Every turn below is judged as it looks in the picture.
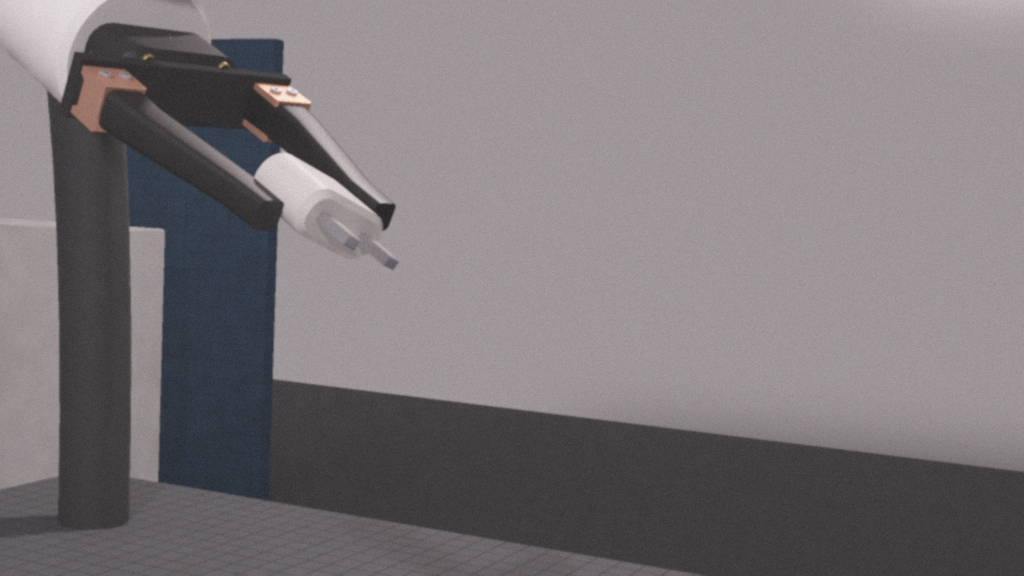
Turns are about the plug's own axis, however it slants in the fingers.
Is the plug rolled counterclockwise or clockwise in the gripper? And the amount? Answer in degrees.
21 degrees clockwise

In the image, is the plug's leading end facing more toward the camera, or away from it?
toward

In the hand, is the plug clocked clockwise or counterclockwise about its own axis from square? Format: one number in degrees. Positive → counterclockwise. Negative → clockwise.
-21
